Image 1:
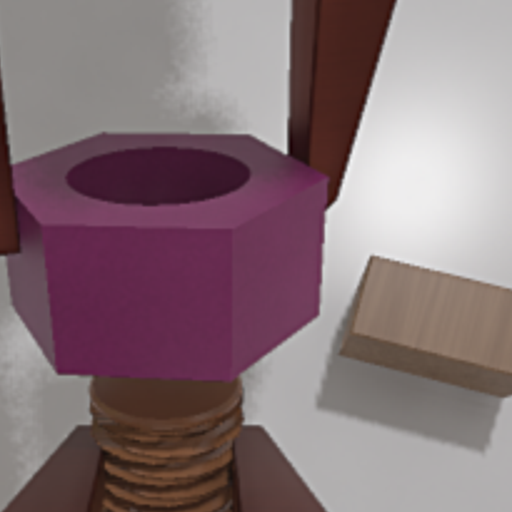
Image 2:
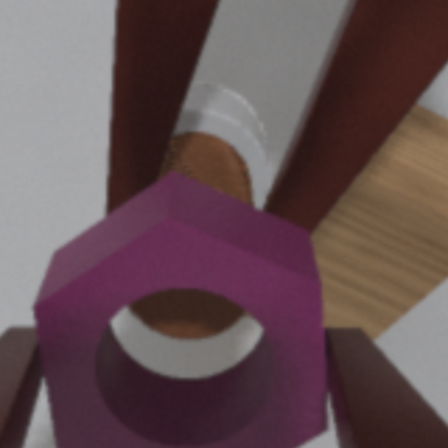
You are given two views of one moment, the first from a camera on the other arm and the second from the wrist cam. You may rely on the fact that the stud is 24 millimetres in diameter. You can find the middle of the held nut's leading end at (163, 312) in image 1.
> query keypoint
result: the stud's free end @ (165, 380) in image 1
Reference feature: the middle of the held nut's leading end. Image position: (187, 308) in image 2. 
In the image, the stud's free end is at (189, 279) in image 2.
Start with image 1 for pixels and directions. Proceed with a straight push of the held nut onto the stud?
Yes. It's lined up and straight, so guide it straight on.
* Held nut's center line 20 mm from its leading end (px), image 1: (158, 176)
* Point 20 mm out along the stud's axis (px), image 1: (161, 256)
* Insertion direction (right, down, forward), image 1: [0.01, 0.86, 0.52]
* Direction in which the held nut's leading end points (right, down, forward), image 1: [0.01, 0.86, 0.52]
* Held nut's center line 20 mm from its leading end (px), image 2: (184, 368)
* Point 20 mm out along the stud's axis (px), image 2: (186, 332)
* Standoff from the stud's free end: 11 mm
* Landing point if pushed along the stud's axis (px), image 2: (189, 279)
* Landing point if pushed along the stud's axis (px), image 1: (165, 380)
